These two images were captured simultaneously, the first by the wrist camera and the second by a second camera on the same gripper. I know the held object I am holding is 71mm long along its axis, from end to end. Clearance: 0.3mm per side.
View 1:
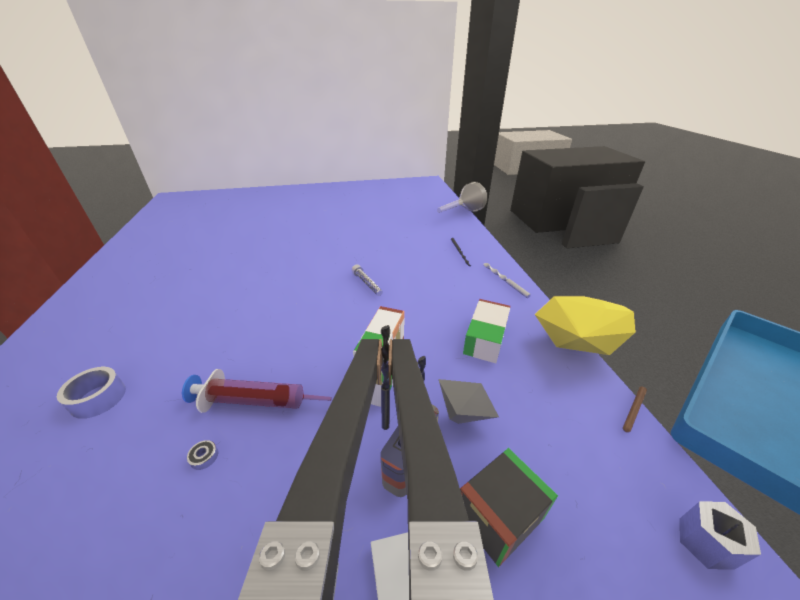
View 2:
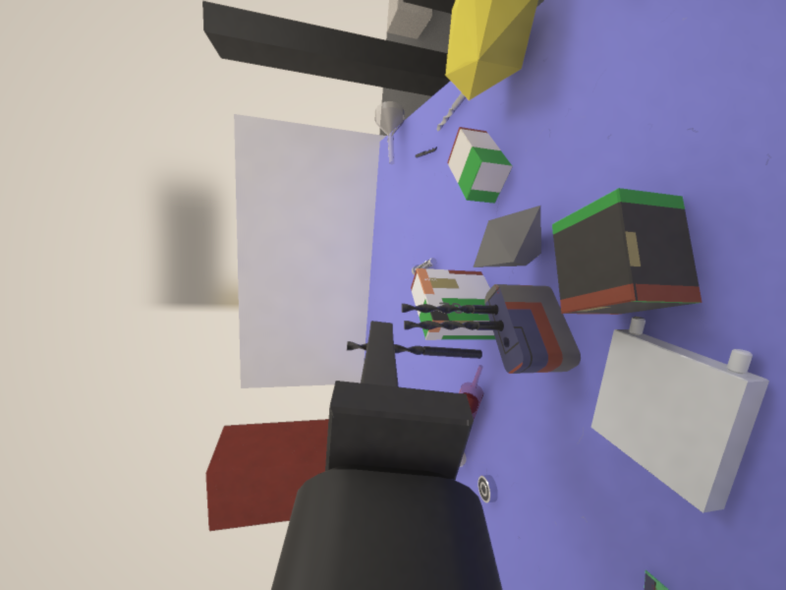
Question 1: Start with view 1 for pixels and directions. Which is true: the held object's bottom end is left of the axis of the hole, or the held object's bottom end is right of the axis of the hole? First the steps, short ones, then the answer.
Leading end at (385, 427), hole at (402, 442)
Gap along the axis ≈ 9.7 mm
Pushed straight in, it lands at (385, 436)
Its miss has a component of 16.6 px left
Scale that way ≈ 1.7 px/mm
Offset = 16.6 / 1.7 = 9.8 mm
Answer: Left

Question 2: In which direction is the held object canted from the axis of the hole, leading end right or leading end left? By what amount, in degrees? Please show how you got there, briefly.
Leading end at (385, 427)
50 mm back along its center line: (385, 360)
If it were straight, that would be at (382, 367)
The difference has a component of 2.4 px right
At about 2.03 px/mm, that's 2.4 / 2.03 = 1.2 mm
Its rear end leans asin(1.2 / 50) = 1° that way, so its leading end points left
Answer: 1° left

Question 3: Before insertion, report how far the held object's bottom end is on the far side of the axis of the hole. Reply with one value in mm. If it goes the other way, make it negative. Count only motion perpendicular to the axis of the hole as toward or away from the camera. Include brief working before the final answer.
View 1: leading end at (385, 427), hole at (402, 442)
View 2: leading end at (481, 354), hole at (506, 342)
Let g be the gap along the axis, d the offset away from view 1's camera, and s the offset to the right in view 1
s ≈ -9.8 mm
In view 1 it looks 8.2 mm out along the axis: 0.51 g + 0.86 d + 0.04 s = 8.2
In view 2 it looks 12.9 mm out along the axis: 0.84 g + 0.46 d - 0.29 s = 12.9
Solving: g = 9.6 mm, d = 4.3 mm
Answer: 4.3

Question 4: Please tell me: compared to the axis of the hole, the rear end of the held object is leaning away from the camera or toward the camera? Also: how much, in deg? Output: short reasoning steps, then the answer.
If it were straight, the held object would be seen about 33° from end-on
It's seen about 38° from end-on
Its rear end leans 38 - 33 = 5° away from the camera, so its leading end points toward the camera
Answer: 5° away
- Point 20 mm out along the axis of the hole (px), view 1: (402, 422)
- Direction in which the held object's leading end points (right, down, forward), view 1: [-0.02, 0.85, 0.52]
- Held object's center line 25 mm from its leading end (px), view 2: (435, 351)
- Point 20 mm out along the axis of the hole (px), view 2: (470, 342)
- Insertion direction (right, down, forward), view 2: [0.97, 0.03, 0.24]
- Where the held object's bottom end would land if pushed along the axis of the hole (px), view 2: (497, 353)

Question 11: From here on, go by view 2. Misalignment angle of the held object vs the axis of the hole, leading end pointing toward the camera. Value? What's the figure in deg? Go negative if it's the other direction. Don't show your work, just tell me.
4

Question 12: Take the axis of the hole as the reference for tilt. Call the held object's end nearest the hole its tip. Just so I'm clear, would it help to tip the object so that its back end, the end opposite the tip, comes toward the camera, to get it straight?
Yes

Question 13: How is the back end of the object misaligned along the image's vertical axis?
Tilted up
